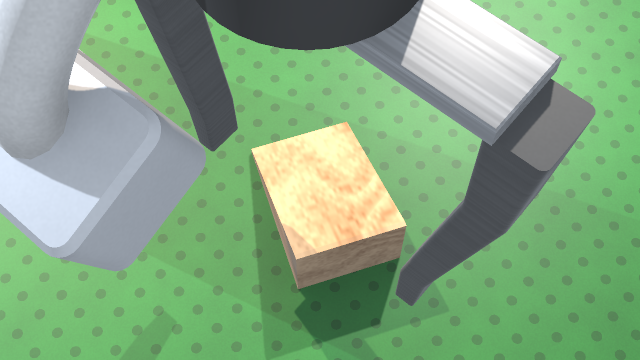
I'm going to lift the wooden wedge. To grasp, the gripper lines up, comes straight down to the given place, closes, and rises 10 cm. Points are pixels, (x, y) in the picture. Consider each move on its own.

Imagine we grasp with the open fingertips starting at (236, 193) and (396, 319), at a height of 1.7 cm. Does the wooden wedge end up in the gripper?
No

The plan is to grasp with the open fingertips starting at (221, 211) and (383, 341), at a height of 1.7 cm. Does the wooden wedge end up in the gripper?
No.
